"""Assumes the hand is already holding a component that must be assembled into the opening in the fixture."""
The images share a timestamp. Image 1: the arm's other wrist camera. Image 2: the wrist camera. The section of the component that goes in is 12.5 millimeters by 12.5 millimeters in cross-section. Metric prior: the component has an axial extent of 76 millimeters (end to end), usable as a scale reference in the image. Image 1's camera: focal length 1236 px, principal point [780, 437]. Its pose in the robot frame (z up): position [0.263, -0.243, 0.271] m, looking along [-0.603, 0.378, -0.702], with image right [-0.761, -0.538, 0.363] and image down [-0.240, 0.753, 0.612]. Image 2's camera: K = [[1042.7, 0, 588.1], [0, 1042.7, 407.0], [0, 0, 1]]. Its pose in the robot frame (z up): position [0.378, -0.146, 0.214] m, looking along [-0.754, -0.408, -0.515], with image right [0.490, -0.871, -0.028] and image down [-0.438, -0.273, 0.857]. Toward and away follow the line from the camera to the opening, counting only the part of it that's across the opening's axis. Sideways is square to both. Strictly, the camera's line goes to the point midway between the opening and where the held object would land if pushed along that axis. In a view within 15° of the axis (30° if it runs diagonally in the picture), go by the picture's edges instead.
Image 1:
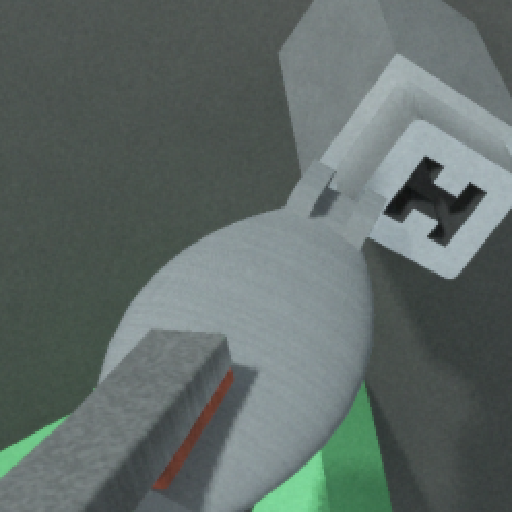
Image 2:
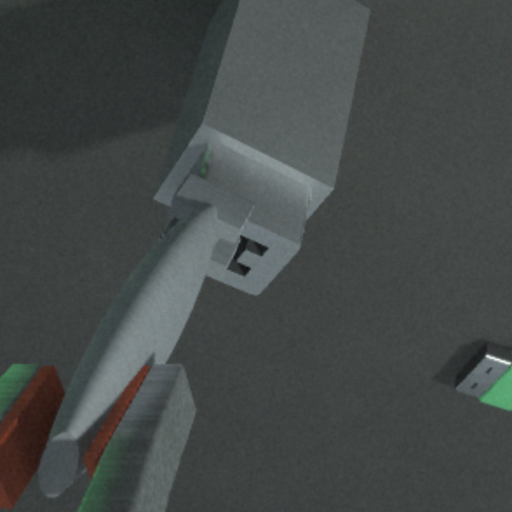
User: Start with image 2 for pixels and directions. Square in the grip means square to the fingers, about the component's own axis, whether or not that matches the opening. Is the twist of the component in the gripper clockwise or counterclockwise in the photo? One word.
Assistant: clockwise

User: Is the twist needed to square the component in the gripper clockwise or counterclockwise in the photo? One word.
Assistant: counterclockwise

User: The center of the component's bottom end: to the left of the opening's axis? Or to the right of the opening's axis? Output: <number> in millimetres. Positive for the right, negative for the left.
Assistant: -4.2

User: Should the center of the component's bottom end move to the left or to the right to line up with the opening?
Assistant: Right

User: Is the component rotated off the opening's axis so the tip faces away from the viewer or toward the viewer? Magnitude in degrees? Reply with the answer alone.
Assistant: Away, 20 degrees

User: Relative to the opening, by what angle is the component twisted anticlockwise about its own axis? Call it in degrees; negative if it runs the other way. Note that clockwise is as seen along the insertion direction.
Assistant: 10

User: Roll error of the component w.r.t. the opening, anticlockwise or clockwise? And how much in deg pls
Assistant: Anticlockwise, 10 degrees

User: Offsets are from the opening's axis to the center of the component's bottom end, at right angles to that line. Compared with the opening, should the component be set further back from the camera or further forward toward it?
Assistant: Further back

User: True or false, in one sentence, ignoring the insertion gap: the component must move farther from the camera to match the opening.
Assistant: True, it must move farther from the camera.

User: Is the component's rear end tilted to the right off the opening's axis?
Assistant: No

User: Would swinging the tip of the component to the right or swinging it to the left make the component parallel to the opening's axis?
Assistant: Left

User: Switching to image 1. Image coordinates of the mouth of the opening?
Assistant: [435, 202]

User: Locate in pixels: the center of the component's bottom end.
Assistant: [337, 206]

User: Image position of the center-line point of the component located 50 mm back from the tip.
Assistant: [230, 379]

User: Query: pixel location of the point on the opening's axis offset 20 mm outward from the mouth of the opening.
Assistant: [456, 261]

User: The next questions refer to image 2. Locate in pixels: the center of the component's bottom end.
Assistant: [214, 212]

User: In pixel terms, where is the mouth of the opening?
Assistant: [227, 249]

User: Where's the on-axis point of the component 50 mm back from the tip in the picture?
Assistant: [124, 358]

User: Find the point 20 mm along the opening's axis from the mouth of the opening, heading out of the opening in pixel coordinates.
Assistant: [207, 327]

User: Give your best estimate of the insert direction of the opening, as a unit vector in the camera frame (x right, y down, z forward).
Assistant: [0.03, -0.86, 0.52]

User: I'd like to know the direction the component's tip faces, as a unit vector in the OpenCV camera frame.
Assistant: [0.00, -0.61, 0.79]

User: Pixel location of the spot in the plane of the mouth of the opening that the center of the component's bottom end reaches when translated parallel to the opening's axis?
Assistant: [219, 197]

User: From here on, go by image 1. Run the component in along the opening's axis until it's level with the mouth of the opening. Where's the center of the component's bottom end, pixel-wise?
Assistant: [335, 195]
